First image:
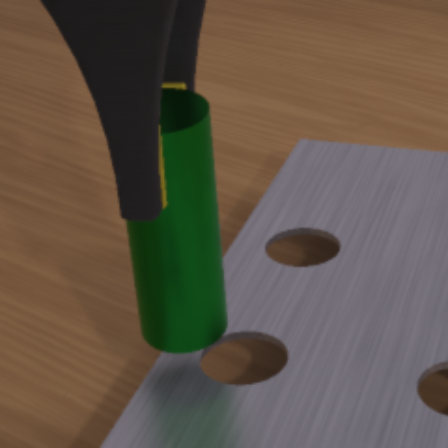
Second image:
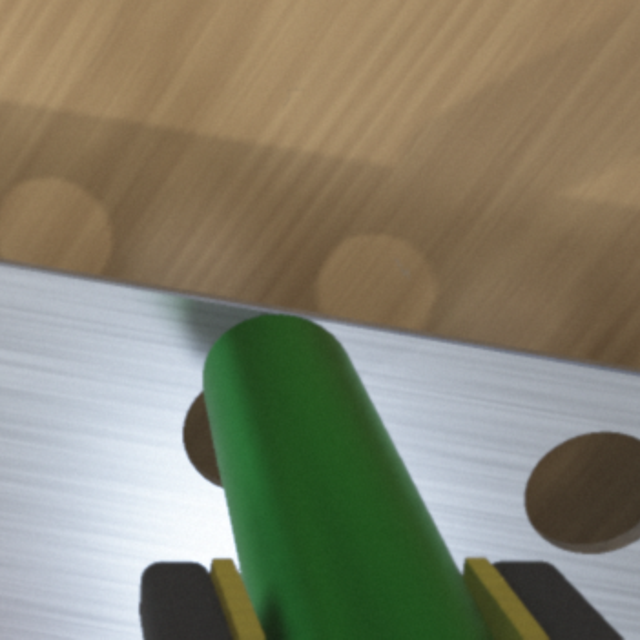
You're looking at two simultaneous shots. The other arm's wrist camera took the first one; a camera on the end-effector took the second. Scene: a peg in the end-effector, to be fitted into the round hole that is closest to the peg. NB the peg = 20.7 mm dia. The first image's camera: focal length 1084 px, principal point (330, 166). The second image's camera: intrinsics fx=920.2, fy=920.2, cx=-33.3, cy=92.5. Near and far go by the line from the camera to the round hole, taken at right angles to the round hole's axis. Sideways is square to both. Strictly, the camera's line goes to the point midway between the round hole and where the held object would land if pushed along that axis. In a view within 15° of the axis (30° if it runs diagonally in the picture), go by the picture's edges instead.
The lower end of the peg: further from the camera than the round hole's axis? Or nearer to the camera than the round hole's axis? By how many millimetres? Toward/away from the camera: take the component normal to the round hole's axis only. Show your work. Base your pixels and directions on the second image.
The second image: tip at (277, 381), round hole at (252, 433)
The first image: tip at (184, 324), round hole at (244, 357)
Let g be the gap along the axis, d the offset away from the second image's camera, and s the offset to the right in the second image
s ≈ 6.4 mm
In the second image it looks -5.4 mm out along the axis: 0.58 g + 0.82 d - 0.03 s = -5.4
In the first image it looks 8.7 mm out along the axis: 0.81 g + 0.15 d + 0.57 s = 8.7
Solving: g = 8.5 mm, d = -12.4 mm
Answer: 12.4 mm nearer

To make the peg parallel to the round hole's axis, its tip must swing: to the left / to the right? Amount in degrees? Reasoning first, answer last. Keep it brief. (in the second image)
Tip at (277, 381)
30 mm back along its center line: (328, 526)
If it were straight, that would be at (351, 526)
The difference has a component of 21.1 px to the left
At about 9.27 px/mm, that's 21.1 / 9.27 = 2.3 mm
Its tail end leans asin(2.3 / 30) = 4° that way, so its tip points to the right
Answer: 4° left
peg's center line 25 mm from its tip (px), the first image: (175, 239)
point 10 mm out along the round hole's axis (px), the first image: (241, 322)
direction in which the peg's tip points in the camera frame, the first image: [0.02, 0.86, 0.52]
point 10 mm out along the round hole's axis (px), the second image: (269, 474)
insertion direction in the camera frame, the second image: [0.06, -0.23, 0.97]
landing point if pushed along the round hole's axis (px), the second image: (261, 350)
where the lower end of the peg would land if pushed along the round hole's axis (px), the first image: (187, 354)
